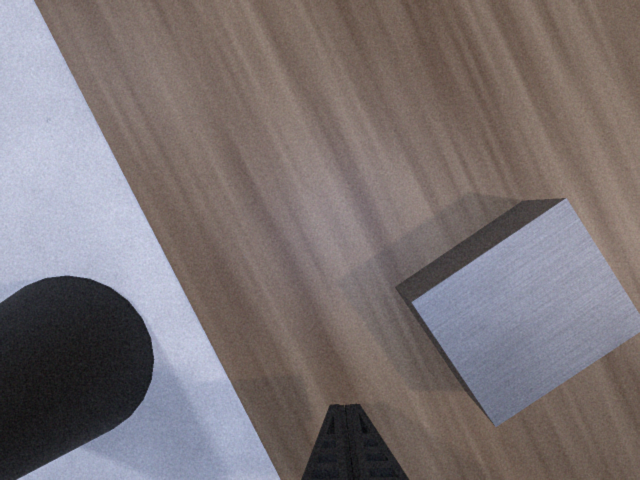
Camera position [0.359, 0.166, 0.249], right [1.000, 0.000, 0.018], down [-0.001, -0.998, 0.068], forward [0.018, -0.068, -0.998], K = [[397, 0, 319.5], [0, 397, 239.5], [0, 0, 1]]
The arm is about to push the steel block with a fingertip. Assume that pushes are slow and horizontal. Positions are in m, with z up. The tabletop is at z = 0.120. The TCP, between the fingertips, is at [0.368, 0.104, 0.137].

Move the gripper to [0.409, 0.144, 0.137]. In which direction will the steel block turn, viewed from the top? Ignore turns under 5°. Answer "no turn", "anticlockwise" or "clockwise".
clockwise

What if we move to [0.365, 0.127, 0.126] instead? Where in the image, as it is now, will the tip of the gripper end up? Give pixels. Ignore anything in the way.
[332, 337]

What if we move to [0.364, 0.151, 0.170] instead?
[337, 288]

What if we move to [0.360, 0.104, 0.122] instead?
[317, 400]

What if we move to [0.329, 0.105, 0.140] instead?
[206, 431]

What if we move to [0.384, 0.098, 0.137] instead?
[397, 446]
